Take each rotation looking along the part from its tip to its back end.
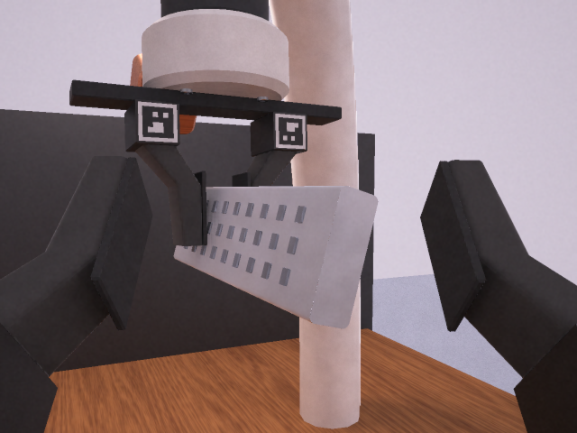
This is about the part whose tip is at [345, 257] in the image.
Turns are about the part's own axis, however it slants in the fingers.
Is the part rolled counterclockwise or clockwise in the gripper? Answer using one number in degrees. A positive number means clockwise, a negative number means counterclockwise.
15.8
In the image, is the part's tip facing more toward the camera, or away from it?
toward
